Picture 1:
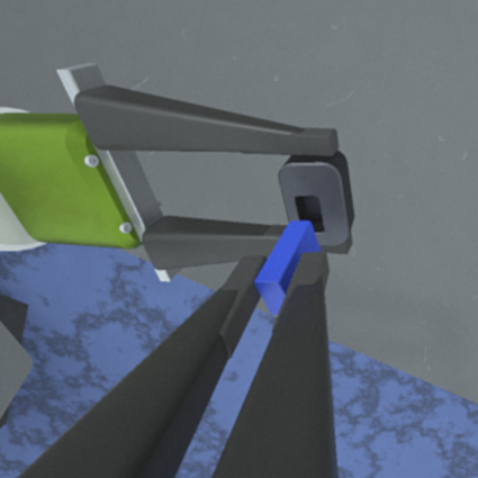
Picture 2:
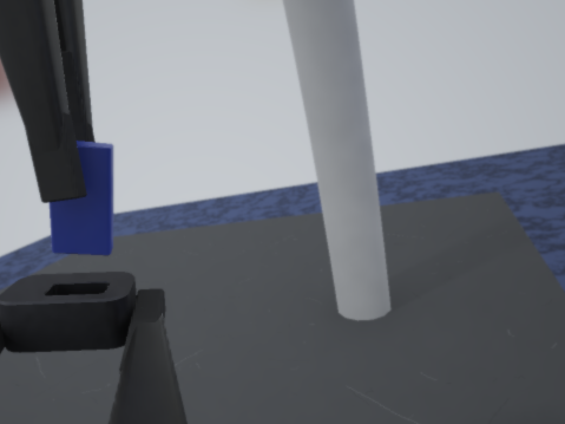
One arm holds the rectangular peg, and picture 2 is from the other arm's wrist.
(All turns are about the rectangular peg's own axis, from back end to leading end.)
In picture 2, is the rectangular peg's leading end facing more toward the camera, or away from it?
Away

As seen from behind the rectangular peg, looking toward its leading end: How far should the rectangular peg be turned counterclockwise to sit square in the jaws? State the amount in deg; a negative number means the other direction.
-5.4
